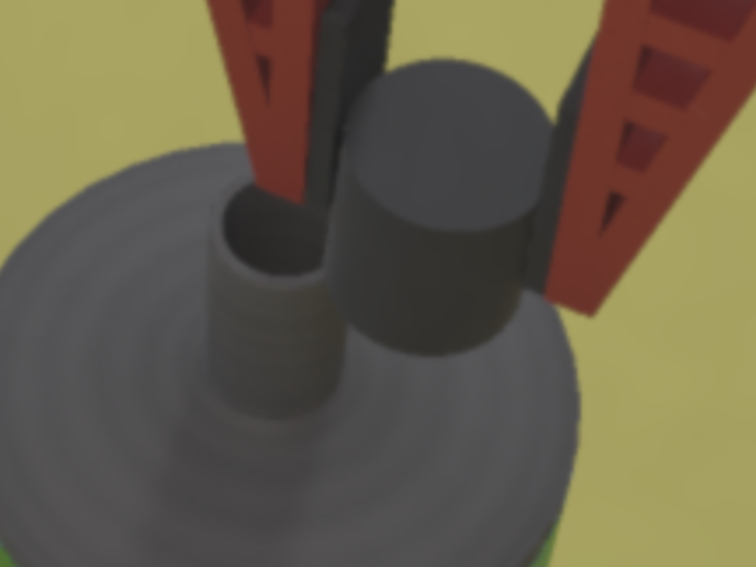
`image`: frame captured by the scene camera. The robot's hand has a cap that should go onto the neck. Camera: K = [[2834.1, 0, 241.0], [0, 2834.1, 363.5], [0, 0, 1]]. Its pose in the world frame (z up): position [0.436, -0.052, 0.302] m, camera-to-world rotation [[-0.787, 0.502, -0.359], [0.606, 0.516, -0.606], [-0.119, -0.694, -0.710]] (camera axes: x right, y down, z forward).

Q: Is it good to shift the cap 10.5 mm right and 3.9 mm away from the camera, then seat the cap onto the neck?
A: Not yet. That move goes the wrong way. Shift the cap 10.5 mm left and 3.9 mm away from the camera. Then push it straight on.
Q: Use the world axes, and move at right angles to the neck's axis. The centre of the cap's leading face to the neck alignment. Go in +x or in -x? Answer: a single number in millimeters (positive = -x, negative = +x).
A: -4.7
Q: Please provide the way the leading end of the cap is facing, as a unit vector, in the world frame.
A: [0.01, -0.28, -0.96]
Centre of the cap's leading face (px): (423, 274)
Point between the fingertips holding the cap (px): (449, 201)
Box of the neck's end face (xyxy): [207, 164, 360, 288]
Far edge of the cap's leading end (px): (431, 193)
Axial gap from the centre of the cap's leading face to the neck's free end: 1.4 mm
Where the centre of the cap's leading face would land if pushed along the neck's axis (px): (421, 285)
